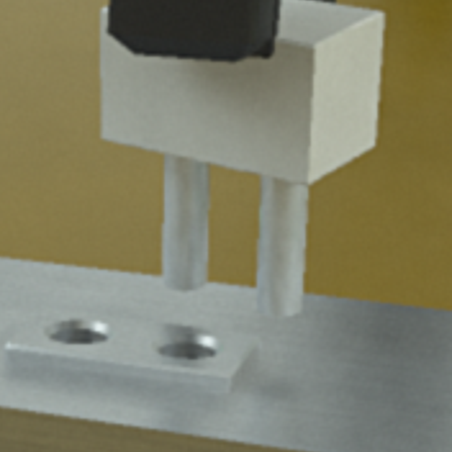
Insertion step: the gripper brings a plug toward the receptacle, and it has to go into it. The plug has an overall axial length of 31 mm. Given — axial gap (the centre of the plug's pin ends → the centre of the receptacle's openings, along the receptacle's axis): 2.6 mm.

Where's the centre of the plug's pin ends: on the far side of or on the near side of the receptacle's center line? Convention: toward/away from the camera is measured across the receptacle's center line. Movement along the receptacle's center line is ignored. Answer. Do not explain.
far side
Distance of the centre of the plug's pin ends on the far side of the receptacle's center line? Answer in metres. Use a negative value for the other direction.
+0.008
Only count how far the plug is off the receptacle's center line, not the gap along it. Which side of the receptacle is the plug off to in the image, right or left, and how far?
Right, 10 mm
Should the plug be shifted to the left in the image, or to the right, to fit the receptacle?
It should be shifted to the left.
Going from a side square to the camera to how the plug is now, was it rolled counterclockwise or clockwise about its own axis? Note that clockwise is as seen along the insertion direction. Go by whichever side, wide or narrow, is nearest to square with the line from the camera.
clockwise
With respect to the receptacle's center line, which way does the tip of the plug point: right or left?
right
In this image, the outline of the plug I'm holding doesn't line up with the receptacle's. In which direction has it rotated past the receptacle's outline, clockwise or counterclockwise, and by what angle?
Clockwise, 17°.
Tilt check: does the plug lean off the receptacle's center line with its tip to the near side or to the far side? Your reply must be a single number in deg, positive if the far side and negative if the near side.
+6
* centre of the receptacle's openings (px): (132, 339)
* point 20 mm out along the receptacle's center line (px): (139, 152)
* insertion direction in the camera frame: [0.01, 0.90, 0.44]
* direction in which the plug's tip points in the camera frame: [0.05, 0.85, 0.52]
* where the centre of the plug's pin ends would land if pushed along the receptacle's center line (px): (229, 317)
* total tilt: 6°
